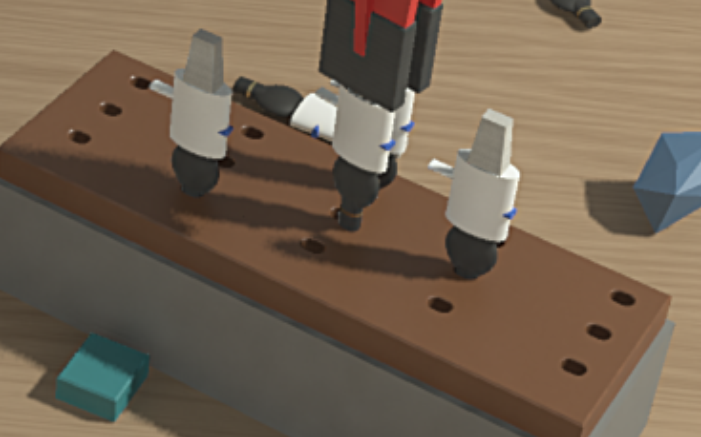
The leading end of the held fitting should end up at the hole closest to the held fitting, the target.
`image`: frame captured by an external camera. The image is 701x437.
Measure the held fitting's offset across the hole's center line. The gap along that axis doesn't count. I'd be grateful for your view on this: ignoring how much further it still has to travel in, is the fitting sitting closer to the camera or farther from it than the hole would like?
closer
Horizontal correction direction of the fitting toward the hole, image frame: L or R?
L
